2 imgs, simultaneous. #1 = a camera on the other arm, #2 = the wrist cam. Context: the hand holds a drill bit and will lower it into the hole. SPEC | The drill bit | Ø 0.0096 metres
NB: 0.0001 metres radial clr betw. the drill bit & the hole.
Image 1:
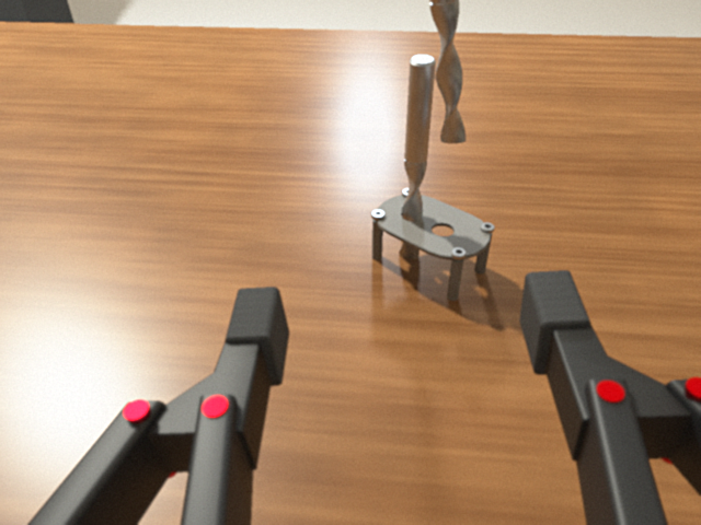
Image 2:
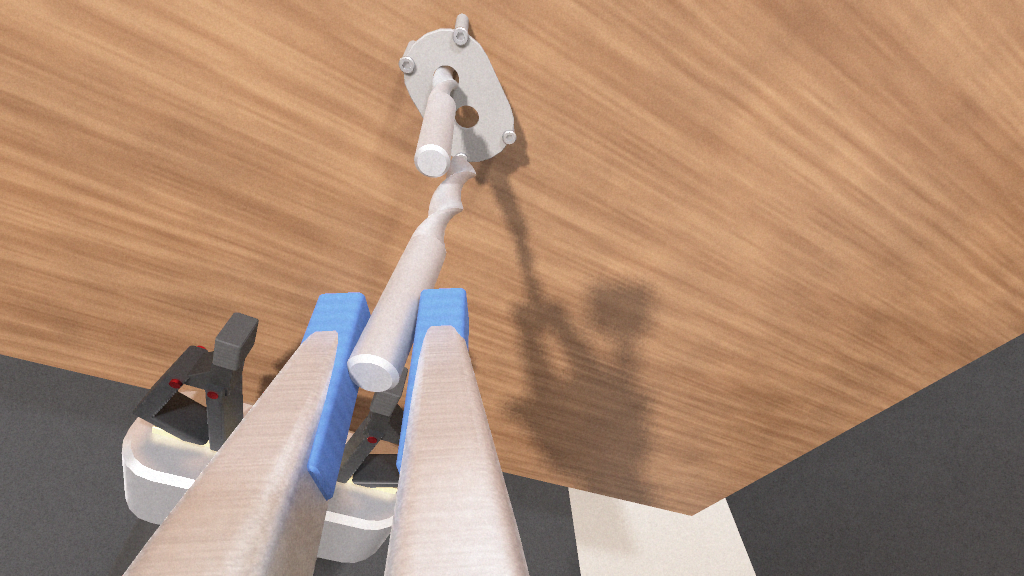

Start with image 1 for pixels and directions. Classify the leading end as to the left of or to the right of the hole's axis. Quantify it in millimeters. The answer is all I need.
0.0 mm
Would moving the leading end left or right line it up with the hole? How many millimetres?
0.0 mm
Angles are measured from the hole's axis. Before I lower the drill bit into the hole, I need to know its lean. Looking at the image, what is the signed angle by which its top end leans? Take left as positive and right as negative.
9°
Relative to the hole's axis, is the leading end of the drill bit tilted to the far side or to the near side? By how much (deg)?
far side, 2°
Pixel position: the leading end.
x=453, y=140
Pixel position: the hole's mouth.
x=442, y=229
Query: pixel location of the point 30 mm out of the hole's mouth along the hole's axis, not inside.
x=450, y=168
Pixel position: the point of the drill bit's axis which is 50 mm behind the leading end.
x=444, y=4
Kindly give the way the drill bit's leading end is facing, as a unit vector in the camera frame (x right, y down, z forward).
[0.17, 0.75, 0.64]
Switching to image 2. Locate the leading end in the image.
x=464, y=166
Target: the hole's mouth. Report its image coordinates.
x=466, y=117
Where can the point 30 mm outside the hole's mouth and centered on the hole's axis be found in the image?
x=465, y=150
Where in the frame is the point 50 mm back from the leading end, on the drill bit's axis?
x=428, y=246
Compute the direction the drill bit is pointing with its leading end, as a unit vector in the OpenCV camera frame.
[0.10, -0.61, 0.79]
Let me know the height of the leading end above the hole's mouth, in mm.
42.0 mm
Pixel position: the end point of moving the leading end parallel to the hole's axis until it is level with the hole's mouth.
x=466, y=117
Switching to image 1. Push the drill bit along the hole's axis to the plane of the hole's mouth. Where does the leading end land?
x=443, y=229
